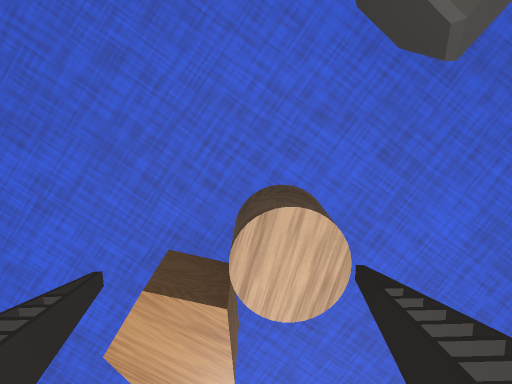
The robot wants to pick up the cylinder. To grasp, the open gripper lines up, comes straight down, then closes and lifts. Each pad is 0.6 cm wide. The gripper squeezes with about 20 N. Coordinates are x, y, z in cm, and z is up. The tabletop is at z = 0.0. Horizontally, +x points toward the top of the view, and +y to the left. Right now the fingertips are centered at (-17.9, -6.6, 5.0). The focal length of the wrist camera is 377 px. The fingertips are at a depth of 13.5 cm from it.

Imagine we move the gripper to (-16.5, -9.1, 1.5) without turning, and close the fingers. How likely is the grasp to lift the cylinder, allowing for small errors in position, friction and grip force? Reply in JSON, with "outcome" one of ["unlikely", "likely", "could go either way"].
{"outcome": "likely"}

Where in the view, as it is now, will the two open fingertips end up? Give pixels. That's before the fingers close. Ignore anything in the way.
(186, 215) and (391, 210)
